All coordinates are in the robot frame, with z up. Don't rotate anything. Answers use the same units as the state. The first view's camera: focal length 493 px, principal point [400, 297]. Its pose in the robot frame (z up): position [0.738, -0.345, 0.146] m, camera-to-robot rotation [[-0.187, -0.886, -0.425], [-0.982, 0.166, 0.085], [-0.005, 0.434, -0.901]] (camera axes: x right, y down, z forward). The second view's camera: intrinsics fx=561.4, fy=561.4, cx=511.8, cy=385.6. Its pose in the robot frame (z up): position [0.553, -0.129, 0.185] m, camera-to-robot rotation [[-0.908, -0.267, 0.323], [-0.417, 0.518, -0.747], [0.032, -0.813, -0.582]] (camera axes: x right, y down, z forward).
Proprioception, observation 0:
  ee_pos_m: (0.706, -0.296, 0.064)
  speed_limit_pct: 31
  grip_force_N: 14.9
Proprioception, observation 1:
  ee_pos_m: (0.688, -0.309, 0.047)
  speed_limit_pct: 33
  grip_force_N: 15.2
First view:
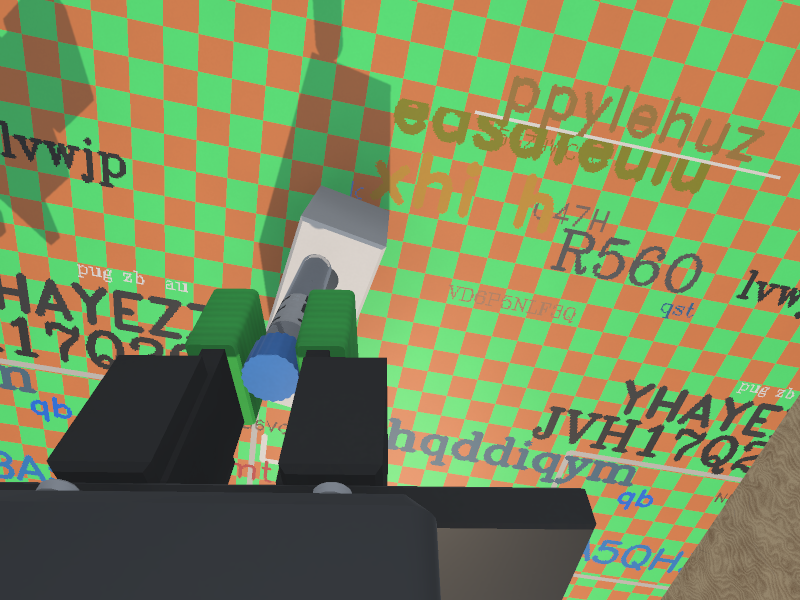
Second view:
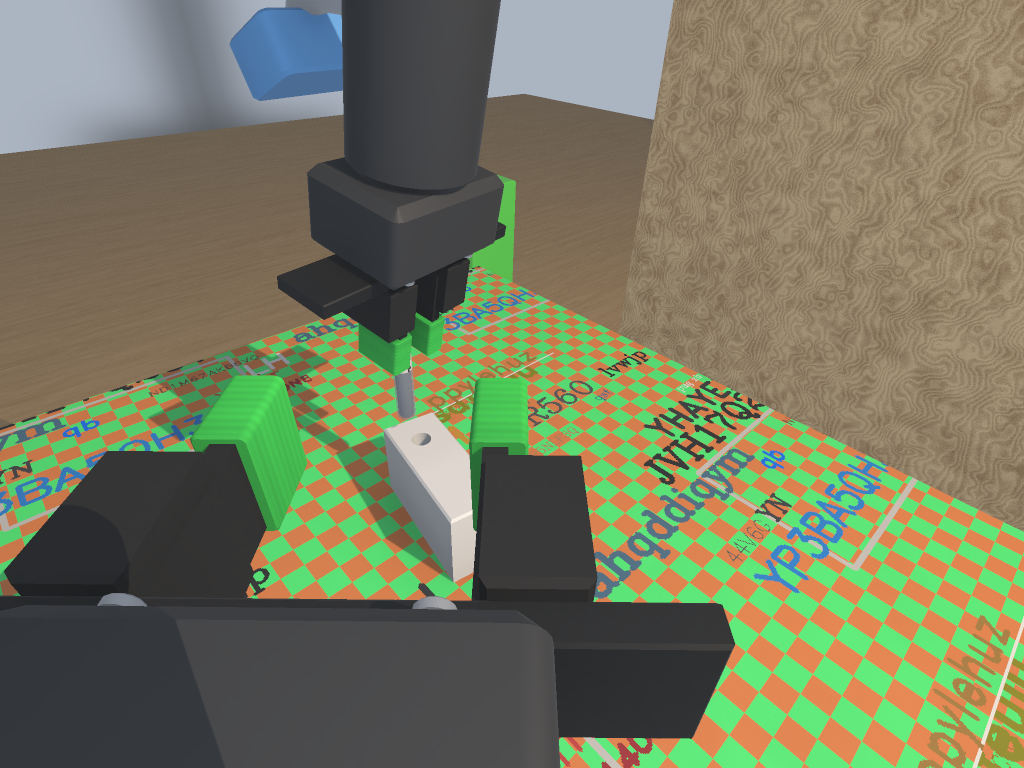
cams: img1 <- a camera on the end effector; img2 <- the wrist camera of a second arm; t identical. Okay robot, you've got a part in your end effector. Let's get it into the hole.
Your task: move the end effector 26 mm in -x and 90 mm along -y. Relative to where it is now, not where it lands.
(-0.026, -0.090, 0.000)
